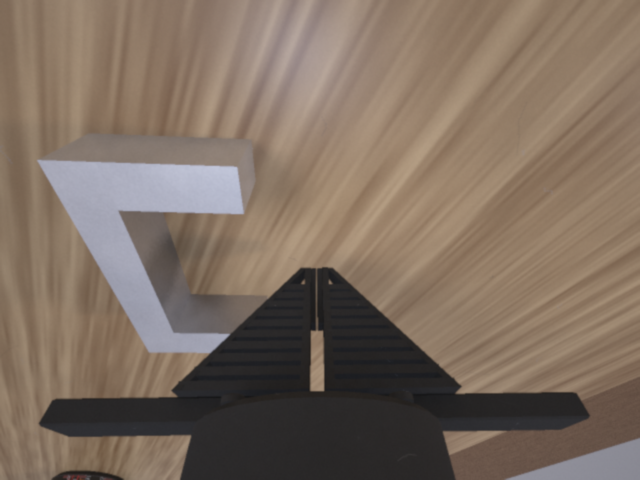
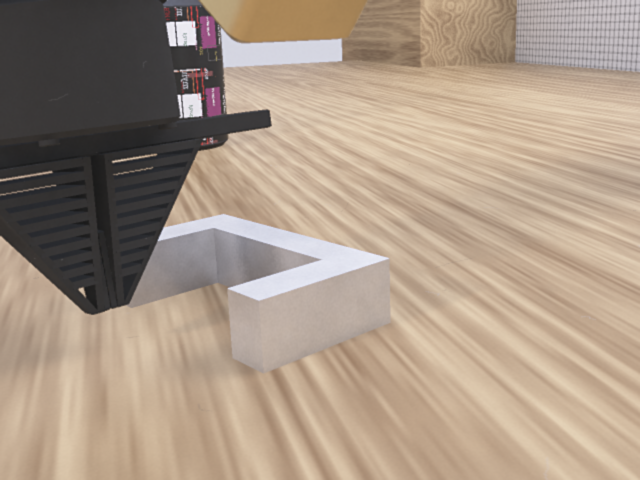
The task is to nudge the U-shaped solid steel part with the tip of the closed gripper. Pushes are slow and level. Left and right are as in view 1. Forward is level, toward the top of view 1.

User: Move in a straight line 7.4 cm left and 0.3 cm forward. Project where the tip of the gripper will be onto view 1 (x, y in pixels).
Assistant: (113, 267)

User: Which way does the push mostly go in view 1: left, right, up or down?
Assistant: left

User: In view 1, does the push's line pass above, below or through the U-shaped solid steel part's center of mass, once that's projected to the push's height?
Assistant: Through it

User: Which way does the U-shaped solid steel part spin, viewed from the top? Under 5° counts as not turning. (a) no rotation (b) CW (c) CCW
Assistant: a

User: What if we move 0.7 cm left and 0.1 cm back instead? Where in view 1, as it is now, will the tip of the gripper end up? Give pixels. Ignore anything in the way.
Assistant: (296, 274)

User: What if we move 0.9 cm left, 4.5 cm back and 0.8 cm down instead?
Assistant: (298, 326)

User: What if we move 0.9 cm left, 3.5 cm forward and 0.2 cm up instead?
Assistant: (286, 189)

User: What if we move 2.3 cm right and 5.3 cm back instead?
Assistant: (365, 349)

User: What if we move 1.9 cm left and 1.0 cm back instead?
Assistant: (269, 290)
